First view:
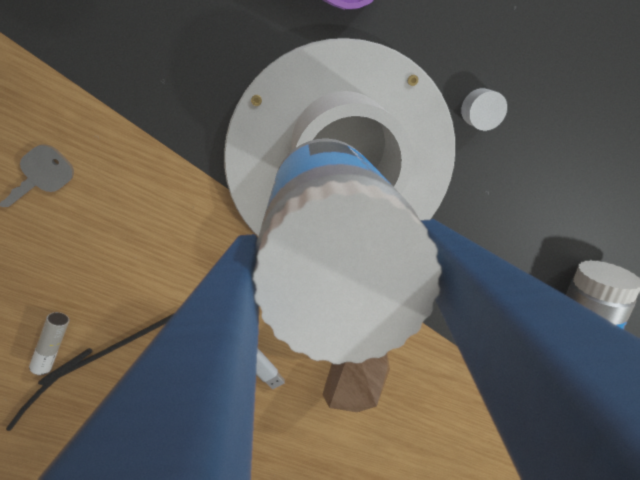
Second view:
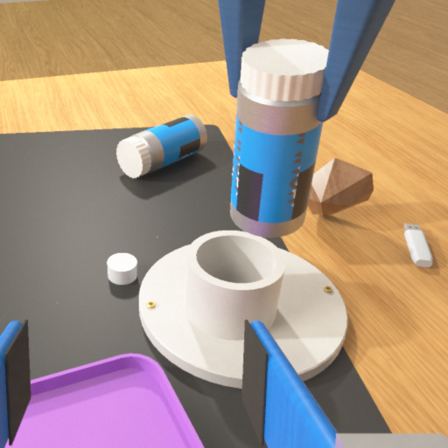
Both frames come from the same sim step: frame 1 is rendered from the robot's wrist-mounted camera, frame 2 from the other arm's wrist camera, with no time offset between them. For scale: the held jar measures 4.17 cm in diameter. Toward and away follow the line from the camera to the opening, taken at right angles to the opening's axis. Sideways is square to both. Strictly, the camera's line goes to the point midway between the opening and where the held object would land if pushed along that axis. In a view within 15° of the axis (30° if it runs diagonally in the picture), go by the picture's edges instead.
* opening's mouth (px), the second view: (235, 257)
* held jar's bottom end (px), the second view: (266, 215)
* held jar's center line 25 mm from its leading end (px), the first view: (327, 203)
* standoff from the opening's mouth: 43.0 mm
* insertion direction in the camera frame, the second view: [0.00, 0.82, 0.58]
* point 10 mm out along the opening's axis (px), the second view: (237, 245)
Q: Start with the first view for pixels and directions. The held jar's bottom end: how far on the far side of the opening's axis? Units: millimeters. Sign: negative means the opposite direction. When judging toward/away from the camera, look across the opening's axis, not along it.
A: -10.5
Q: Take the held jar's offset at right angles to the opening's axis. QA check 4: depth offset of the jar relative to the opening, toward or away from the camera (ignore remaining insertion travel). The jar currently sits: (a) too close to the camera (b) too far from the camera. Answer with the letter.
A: a
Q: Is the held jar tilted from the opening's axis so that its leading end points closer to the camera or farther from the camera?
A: farther
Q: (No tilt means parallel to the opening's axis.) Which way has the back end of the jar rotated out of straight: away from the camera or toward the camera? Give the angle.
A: Toward the camera, 8°
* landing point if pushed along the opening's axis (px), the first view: (316, 159)
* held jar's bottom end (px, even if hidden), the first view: (324, 188)
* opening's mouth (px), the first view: (353, 166)
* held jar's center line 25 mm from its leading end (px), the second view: (271, 180)
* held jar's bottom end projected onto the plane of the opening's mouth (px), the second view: (257, 273)
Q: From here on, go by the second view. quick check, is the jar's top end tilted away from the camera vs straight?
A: no
